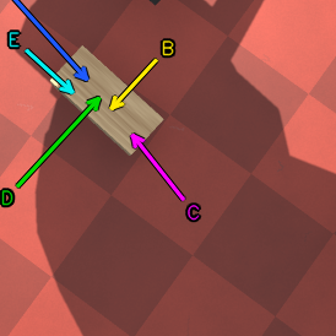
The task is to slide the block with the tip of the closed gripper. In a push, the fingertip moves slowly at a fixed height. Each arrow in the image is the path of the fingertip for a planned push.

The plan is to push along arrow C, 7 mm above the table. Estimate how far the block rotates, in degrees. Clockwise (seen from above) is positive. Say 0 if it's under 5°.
0

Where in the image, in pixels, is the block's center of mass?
(106, 101)

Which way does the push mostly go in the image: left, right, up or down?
up

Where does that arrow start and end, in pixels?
From (182, 198) to (133, 135)
